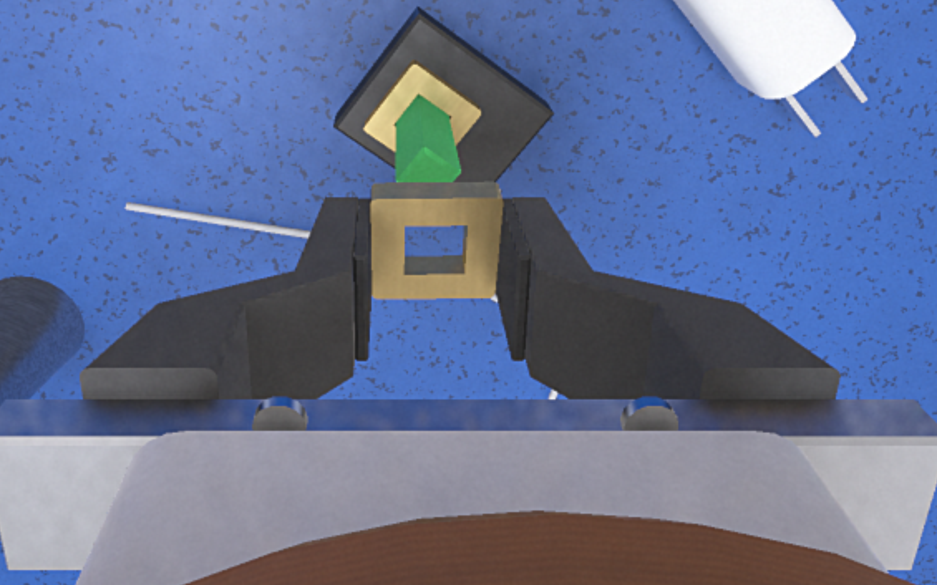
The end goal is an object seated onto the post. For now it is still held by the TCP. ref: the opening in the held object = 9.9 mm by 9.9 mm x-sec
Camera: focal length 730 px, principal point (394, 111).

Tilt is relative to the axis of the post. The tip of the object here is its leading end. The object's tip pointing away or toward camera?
toward
